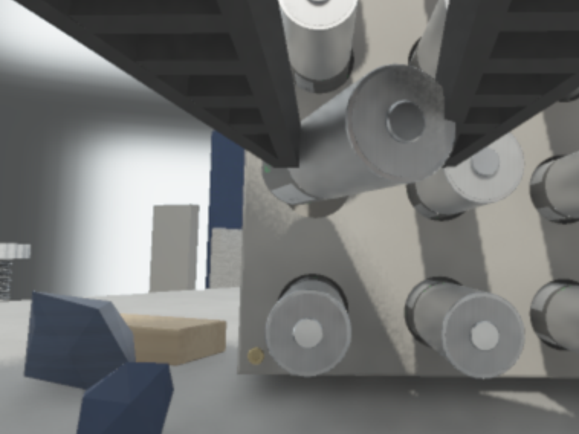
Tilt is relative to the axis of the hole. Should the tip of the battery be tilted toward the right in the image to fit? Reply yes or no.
yes

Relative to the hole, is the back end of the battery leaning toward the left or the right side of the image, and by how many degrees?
Toward the right side, 17 degrees

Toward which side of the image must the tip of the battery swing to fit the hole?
Right

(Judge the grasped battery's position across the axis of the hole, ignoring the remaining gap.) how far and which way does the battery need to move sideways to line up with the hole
5 mm right

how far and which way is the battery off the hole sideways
5 mm left
